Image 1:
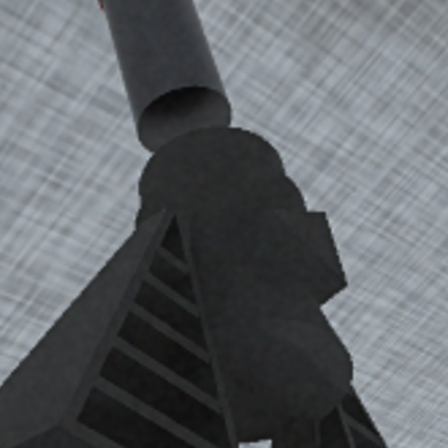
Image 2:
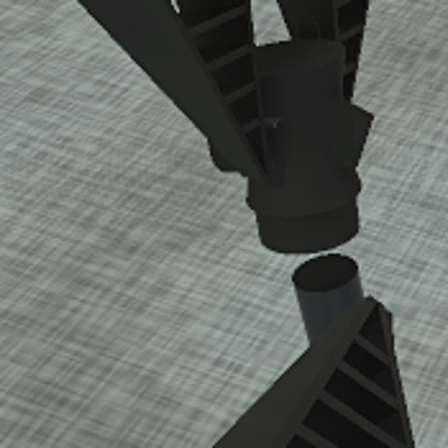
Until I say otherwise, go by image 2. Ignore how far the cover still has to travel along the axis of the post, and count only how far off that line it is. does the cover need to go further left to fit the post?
no
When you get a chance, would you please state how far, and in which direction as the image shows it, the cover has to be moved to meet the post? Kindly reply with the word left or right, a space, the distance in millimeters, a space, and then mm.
right 1 mm
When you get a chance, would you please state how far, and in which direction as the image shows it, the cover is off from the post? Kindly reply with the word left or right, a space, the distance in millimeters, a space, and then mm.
left 1 mm
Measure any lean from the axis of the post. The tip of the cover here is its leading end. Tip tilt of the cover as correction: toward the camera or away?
As correction, the tip should be tilted 6.5° away from the camera.
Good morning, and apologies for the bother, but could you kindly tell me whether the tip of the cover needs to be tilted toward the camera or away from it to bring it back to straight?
Away
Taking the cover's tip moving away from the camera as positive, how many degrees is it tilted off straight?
-6.5°
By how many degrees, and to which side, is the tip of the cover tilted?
4.7° to the left
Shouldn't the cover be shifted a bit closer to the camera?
No
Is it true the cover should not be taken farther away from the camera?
No
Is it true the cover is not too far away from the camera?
Yes
